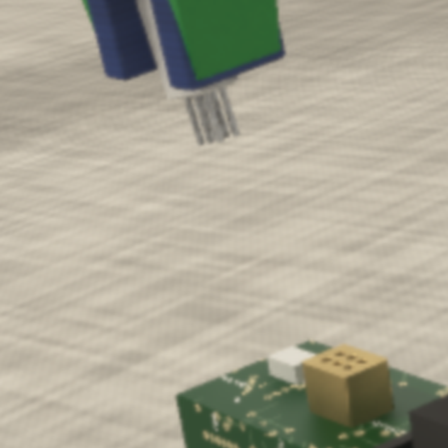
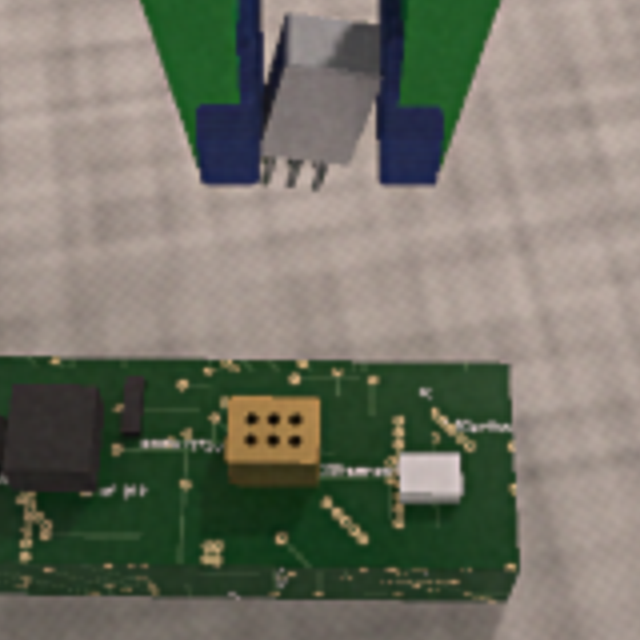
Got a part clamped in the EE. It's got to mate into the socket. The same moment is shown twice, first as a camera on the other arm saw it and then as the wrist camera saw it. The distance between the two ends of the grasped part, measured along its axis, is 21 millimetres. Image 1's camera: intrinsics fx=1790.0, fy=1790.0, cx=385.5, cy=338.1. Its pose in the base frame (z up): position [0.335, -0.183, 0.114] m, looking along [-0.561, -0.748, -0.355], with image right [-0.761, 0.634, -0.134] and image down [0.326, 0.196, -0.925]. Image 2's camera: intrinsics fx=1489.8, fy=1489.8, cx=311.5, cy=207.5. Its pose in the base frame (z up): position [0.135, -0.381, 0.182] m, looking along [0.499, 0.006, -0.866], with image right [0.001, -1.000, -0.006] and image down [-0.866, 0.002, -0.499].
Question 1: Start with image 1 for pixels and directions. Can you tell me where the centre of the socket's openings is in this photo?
(344, 360)
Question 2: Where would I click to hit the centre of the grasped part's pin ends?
(219, 140)
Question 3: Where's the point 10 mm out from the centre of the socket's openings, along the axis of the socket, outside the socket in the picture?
(334, 294)
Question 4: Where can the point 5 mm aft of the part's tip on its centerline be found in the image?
(207, 104)
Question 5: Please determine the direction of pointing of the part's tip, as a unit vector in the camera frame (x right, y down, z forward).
[0.28, 0.94, 0.21]
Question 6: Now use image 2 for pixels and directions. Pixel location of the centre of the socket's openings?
(273, 429)
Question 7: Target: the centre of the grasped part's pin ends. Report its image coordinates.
(290, 173)
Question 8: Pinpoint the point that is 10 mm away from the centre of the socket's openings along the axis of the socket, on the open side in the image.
(270, 395)
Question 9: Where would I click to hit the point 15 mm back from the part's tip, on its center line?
(321, 84)
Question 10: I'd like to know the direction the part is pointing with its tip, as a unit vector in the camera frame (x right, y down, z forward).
[-0.20, 0.51, 0.83]
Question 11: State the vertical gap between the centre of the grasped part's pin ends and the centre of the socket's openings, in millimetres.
35
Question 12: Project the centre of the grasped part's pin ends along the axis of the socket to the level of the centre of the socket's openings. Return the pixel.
(295, 328)
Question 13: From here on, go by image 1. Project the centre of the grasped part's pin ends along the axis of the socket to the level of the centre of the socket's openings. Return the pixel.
(261, 387)
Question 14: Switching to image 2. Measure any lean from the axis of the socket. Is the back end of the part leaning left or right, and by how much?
Right, 11.8°
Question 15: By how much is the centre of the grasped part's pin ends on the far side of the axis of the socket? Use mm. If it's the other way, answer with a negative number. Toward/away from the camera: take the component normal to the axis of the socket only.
13
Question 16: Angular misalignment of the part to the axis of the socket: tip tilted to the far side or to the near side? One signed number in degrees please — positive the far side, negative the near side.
-1.0
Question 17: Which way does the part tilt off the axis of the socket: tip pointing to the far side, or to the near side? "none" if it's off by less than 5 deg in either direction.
none
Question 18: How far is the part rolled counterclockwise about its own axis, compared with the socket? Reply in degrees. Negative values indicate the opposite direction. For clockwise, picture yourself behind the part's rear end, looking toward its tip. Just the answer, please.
0.2
